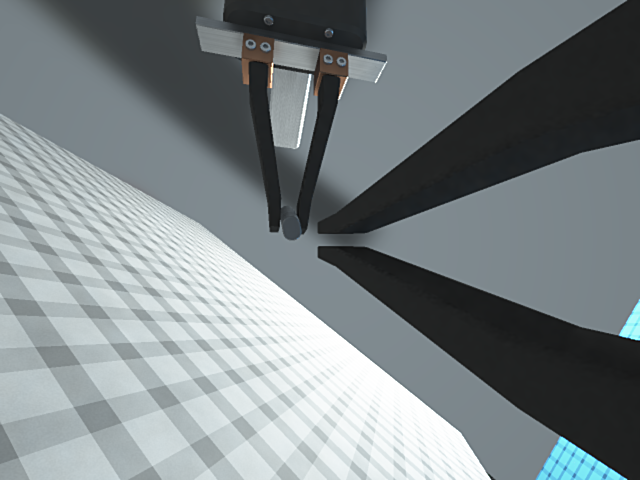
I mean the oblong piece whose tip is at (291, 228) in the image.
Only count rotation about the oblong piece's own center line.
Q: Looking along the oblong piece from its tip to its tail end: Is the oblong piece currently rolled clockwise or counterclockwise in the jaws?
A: Counterclockwise
